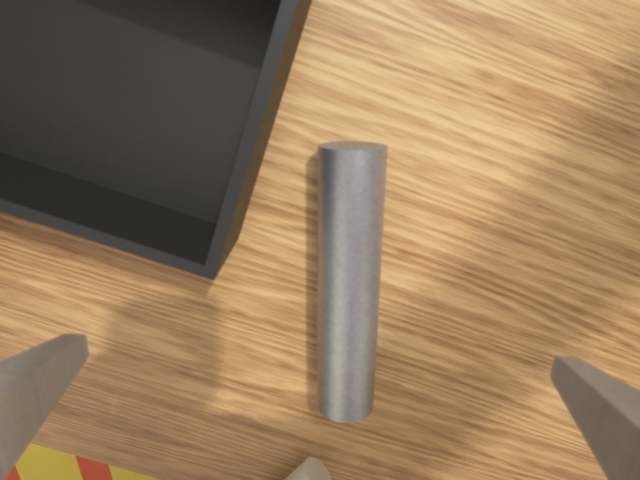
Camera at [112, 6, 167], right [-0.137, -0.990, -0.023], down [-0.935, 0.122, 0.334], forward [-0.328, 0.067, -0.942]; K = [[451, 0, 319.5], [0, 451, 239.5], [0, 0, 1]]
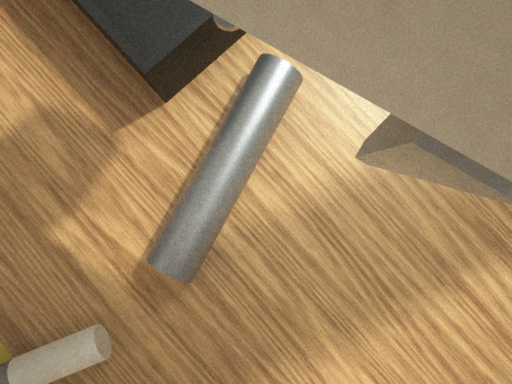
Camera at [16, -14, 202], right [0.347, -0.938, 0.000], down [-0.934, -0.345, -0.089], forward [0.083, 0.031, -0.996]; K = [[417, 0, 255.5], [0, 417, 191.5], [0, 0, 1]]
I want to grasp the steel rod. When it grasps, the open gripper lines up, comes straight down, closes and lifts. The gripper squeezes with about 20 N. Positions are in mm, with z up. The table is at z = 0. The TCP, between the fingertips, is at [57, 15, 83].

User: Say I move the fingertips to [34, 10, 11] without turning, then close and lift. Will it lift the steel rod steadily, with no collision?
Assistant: Yes.

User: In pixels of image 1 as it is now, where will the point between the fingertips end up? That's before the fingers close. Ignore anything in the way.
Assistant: [344, 295]

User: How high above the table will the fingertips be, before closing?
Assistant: 11 mm

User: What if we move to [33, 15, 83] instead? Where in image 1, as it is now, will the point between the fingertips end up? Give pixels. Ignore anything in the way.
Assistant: [333, 442]

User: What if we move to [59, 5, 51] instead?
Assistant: [358, 278]
